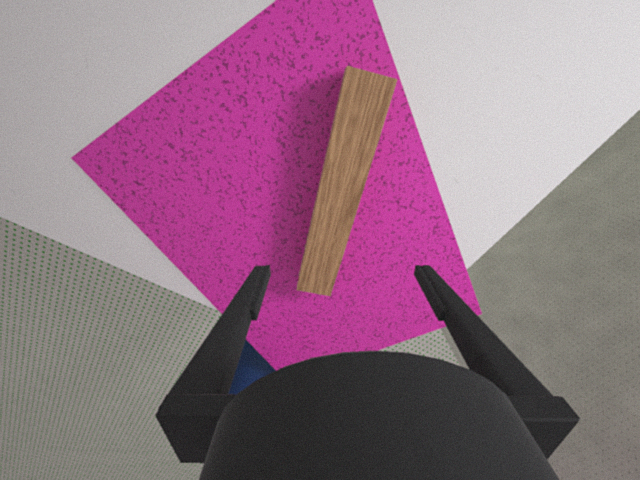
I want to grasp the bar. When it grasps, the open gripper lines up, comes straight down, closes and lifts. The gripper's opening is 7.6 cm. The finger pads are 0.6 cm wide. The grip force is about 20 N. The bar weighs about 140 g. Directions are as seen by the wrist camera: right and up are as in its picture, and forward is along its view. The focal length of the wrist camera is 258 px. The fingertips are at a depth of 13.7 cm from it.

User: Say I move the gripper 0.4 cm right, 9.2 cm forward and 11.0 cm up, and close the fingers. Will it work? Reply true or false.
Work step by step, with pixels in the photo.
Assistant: Open fingertips: (294, 134) and (380, 133)
Their height above the table: 1.0 cm
Way in: clear.
The fingers overlap it by 1.8 cm from their tips.
Width at the pads: 4.0 cm
Once gripped, the pads press on it about 10° from head-on.
Weight: about 140 g
Center of mass: (336, 200), 6.3 cm horizontally from the middle of where it's gripped
The pads can hold that.
Answer: true
